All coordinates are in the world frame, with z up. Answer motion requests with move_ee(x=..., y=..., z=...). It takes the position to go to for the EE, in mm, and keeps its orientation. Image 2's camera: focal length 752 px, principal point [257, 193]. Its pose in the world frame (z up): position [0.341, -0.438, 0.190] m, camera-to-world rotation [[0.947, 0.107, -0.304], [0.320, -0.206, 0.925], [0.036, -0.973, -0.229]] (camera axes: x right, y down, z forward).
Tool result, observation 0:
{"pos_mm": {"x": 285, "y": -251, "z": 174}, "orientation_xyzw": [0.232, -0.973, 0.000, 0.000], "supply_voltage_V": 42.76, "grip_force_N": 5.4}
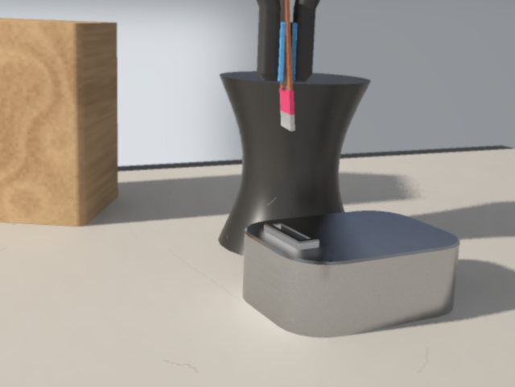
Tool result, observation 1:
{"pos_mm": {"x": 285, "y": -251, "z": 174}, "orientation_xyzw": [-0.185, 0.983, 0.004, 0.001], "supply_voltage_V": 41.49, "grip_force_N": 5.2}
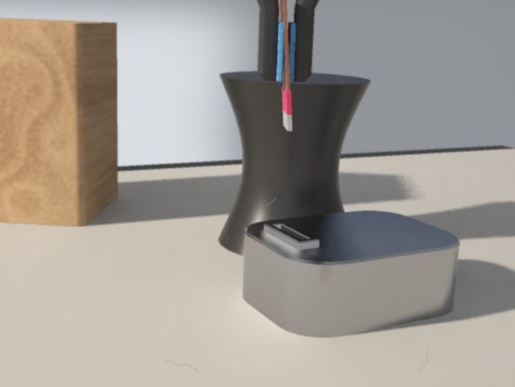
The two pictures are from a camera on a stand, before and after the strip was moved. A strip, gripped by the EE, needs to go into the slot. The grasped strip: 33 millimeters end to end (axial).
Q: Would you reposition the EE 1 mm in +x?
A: move_ee(x=286, y=-251, z=174)
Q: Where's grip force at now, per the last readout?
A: 5.2 N
